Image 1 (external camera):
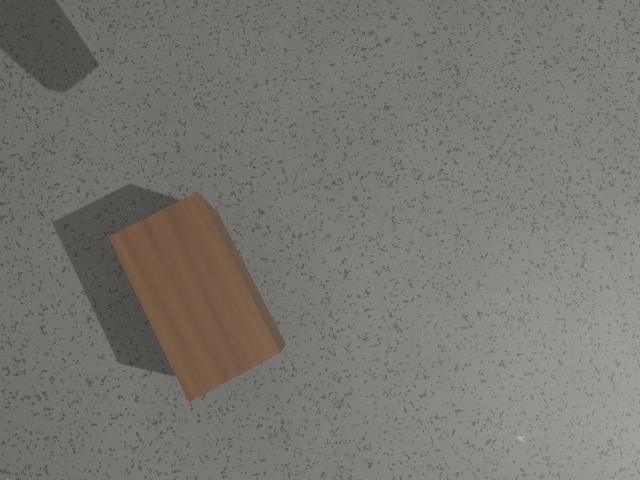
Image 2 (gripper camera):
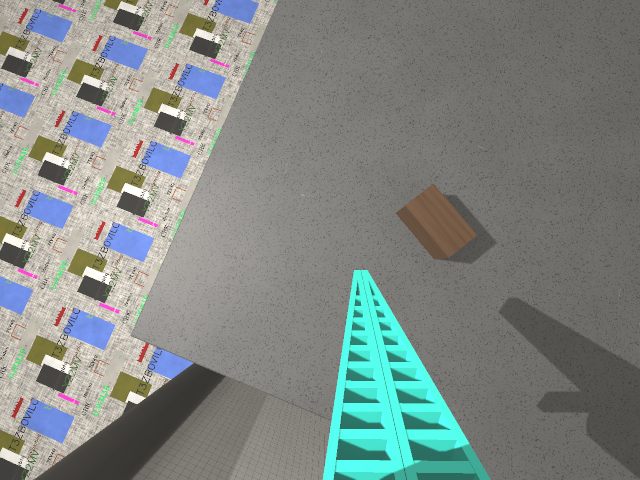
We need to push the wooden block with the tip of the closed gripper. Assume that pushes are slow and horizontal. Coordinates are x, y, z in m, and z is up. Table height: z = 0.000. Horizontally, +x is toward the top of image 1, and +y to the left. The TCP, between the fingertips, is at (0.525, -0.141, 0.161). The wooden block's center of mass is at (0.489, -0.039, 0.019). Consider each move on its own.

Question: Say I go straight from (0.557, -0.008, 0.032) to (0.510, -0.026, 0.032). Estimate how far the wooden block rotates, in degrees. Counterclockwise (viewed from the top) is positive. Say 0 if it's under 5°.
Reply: 0

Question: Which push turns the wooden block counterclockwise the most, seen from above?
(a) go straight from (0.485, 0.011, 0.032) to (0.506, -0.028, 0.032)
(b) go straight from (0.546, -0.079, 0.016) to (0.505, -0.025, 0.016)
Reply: (b)

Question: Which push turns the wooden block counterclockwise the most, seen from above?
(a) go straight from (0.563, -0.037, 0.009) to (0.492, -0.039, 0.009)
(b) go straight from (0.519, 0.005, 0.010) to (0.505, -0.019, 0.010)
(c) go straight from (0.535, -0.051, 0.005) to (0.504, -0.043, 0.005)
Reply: (c)
